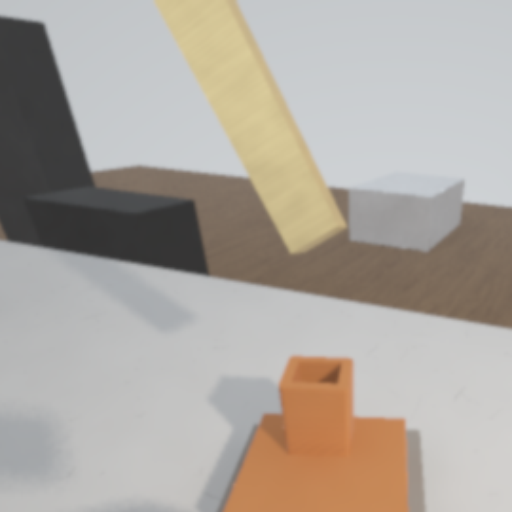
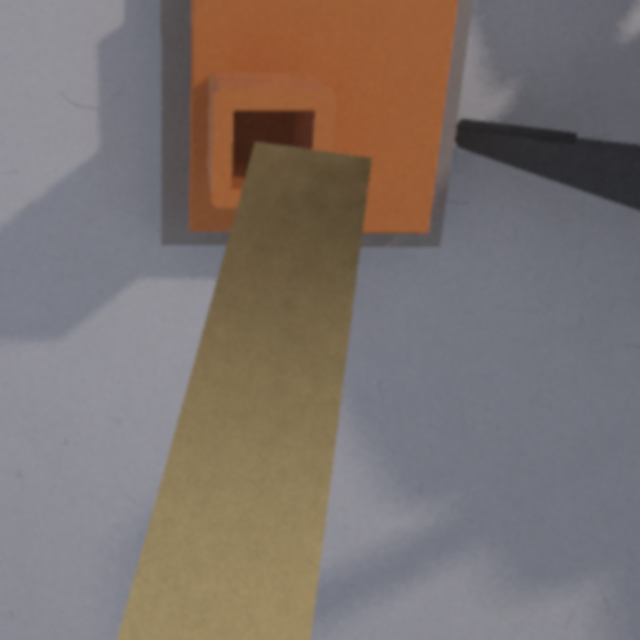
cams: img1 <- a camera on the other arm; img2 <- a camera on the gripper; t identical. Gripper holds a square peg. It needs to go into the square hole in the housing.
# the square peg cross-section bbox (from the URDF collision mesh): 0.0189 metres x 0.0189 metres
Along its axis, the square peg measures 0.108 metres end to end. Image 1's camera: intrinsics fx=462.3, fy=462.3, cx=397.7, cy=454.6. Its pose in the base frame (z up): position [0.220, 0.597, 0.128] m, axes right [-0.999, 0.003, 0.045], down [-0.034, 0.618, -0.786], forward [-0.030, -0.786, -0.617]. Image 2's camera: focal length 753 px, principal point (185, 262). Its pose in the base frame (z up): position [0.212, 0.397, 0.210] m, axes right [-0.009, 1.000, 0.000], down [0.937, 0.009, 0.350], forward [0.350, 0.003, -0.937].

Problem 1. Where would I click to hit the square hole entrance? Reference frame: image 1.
(317, 371)
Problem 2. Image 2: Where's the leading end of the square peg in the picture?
(307, 191)
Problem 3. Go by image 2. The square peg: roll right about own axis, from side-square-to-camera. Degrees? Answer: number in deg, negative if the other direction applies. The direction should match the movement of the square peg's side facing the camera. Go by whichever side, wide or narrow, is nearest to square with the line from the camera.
-3
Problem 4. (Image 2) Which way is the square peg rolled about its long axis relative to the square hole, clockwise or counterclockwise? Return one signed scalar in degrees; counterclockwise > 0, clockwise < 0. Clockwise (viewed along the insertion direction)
-1
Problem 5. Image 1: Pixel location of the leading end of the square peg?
(320, 239)
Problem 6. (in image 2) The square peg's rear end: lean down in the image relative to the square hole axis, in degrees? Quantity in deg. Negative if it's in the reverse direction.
29
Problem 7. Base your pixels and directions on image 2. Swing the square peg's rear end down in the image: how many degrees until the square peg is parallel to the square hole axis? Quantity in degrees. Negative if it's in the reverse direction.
-29
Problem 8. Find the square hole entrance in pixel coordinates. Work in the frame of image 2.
(272, 150)
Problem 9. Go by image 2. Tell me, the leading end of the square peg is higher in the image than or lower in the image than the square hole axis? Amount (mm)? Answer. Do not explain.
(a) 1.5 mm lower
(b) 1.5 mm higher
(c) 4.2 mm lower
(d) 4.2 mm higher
d
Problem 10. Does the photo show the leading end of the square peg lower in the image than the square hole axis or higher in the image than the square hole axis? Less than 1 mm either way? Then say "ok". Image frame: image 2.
higher
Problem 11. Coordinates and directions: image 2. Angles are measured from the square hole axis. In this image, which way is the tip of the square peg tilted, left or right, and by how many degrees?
Right, 14 degrees
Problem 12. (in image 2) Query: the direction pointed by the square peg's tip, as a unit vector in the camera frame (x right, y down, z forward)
[0.24, -0.75, 0.62]
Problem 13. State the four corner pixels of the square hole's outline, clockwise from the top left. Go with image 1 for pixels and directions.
(298, 360), (342, 362), (337, 383), (291, 382)
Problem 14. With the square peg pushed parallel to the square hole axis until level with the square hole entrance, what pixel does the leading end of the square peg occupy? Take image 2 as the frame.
(273, 132)
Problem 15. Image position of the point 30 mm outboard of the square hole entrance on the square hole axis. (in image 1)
(312, 302)
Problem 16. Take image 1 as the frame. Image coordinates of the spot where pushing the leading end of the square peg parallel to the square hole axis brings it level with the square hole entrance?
(327, 372)
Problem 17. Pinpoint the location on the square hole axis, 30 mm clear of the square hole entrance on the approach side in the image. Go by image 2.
(288, 182)
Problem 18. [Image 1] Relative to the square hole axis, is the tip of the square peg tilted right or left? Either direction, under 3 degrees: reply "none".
right
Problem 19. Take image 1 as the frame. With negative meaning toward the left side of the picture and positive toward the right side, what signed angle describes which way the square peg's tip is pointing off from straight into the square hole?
+26°
